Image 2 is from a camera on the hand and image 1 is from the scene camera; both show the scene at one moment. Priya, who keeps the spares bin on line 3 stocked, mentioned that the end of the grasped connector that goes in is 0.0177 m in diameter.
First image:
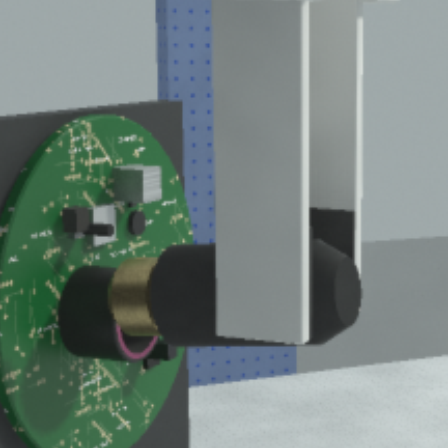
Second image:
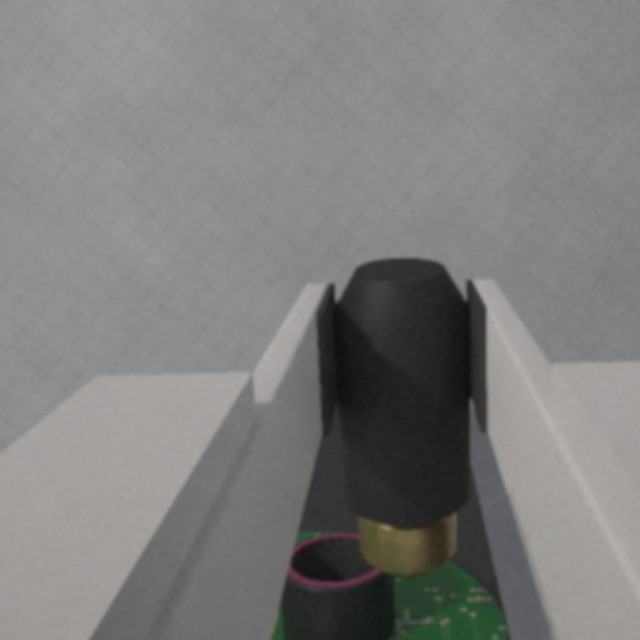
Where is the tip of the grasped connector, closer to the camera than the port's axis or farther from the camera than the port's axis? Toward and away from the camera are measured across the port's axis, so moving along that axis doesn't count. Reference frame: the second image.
Closer
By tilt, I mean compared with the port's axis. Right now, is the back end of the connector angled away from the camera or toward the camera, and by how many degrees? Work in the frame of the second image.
Toward the camera, 6 degrees
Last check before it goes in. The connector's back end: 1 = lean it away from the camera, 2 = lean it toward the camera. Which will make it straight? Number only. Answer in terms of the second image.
1
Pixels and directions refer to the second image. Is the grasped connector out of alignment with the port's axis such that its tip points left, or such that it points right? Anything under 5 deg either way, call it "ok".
ok
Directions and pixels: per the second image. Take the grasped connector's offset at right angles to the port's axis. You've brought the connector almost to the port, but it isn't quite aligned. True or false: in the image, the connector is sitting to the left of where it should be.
False
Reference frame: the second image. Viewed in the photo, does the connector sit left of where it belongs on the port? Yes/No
No
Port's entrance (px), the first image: (140, 316)
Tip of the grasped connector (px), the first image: (123, 297)
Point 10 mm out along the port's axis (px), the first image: (177, 320)
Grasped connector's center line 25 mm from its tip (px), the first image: (222, 294)
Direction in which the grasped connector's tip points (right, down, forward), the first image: [-0.96, 0.02, 0.28]
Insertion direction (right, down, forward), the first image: [-0.96, -0.09, 0.26]
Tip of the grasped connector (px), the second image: (408, 556)
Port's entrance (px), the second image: (336, 558)
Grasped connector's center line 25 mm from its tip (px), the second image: (405, 435)
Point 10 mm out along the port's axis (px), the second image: (334, 511)
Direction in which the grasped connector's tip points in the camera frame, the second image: [0.02, 0.95, 0.32]
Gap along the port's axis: 4.3 mm
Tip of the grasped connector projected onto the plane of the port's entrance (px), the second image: (409, 577)
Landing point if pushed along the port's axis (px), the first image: (106, 295)
